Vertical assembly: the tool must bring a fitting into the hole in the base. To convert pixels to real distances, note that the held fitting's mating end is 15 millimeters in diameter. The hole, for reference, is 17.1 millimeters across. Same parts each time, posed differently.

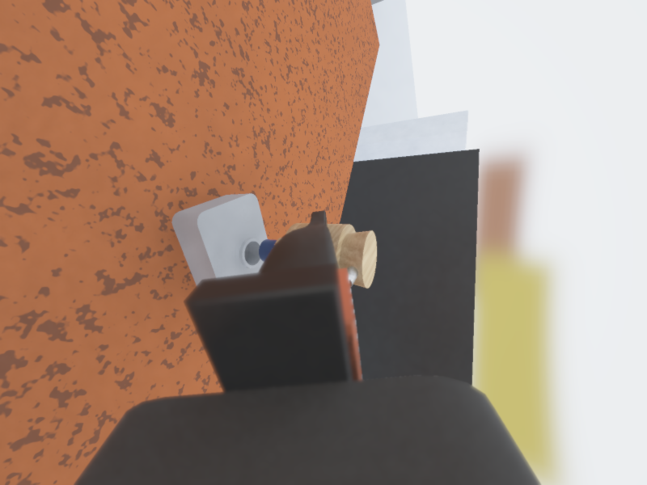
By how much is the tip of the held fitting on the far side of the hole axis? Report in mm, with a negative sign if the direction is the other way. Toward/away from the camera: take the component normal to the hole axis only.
-6.0
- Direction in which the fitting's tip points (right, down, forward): [-0.91, -0.07, 0.42]

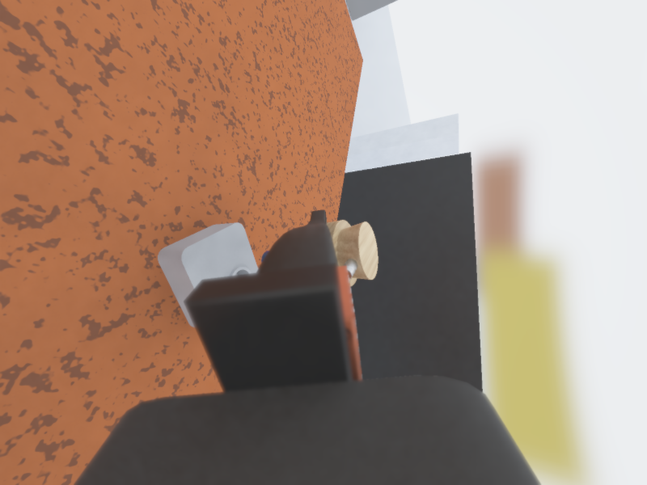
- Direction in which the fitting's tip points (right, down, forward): [-0.87, 0.11, 0.47]
